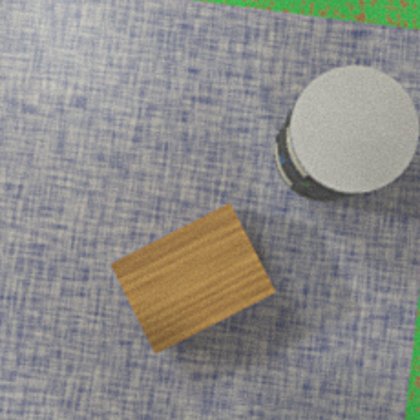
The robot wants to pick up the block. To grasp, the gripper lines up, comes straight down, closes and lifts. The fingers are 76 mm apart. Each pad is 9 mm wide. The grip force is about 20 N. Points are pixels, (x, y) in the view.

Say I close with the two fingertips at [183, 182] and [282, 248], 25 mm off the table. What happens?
It slips out as the fingers close.
